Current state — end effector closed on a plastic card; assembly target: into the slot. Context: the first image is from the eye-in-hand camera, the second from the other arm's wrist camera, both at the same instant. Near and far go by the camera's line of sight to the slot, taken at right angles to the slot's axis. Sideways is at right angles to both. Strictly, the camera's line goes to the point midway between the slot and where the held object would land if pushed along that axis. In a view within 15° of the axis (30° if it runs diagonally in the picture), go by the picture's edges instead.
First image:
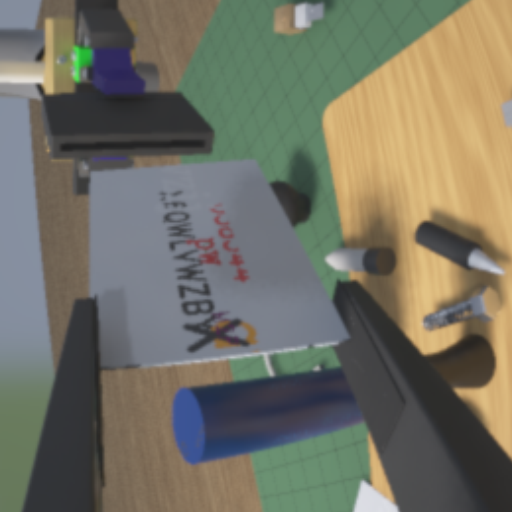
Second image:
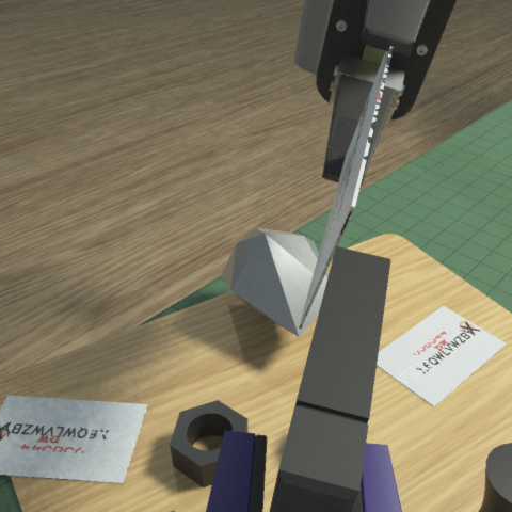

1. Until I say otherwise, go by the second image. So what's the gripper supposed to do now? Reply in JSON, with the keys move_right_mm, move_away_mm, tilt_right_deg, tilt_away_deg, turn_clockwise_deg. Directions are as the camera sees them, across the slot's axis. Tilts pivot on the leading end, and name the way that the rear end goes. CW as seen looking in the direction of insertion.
{"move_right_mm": 7.1, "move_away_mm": -4.9, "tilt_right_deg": 0, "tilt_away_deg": 9, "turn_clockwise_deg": 7}
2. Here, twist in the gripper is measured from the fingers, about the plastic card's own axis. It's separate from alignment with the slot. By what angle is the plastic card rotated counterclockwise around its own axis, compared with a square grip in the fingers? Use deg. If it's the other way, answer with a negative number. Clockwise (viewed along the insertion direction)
3
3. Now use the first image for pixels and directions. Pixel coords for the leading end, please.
(173, 166)
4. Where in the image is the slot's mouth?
(135, 145)
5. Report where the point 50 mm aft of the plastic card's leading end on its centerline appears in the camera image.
(197, 255)
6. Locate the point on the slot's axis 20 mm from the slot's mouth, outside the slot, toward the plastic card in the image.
(147, 168)
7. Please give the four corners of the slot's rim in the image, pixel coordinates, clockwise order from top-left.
(60, 143), (206, 139), (205, 147), (60, 151)
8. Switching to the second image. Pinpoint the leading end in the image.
(322, 277)
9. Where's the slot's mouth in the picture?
(332, 362)
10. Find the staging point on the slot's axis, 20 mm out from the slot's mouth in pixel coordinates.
(345, 301)
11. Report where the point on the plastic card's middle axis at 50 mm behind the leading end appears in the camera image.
(353, 160)
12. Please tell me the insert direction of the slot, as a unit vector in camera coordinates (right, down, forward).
[-0.21, 0.67, -0.71]
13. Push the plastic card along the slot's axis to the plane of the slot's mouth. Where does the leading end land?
(298, 368)
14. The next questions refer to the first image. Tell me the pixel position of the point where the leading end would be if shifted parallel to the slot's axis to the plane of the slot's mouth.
(149, 127)
